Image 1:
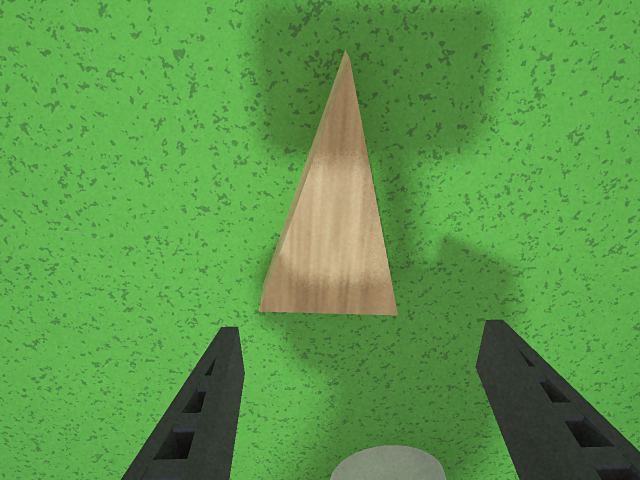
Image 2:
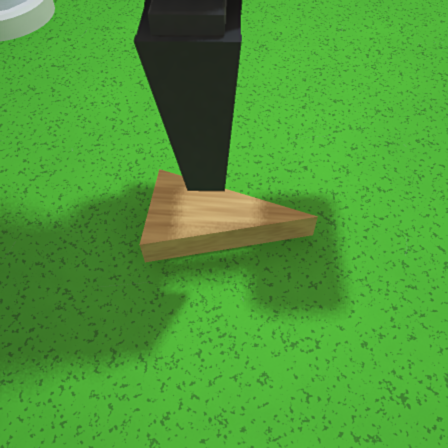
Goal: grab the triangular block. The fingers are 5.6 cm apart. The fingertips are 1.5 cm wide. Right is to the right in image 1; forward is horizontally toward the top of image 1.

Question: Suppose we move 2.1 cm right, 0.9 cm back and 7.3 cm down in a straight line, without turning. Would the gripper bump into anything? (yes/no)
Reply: yes
